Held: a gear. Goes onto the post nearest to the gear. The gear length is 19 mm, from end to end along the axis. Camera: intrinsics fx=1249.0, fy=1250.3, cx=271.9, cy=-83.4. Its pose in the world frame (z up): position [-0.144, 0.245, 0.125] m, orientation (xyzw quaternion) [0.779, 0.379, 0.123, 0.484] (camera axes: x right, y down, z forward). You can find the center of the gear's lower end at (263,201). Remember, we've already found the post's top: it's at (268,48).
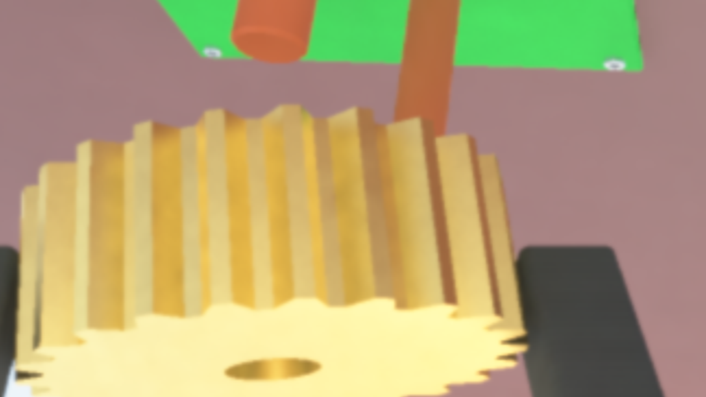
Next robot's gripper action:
Tilt the gear's back end 13 degrees to the left and 3 degrees further from the camera, pivoting on its leading end. Shift the gear 2.9 mm to the left and 0.8 mm nearer to the camera. Then guide it straight on.

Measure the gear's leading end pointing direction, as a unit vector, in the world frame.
[-0.14, -0.19, -0.97]

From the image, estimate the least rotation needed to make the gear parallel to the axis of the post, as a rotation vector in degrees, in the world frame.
[11, -8, 0]

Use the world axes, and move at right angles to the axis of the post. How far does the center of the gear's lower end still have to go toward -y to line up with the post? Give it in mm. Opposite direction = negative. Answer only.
1.3
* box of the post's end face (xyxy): [234, 32, 302, 63]
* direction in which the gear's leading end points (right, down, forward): [-0.06, -0.85, 0.53]
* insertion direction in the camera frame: [0.18, -0.85, 0.50]
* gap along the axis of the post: 18.8 mm
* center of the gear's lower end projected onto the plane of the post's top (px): (290,55)
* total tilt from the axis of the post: 14 degrees
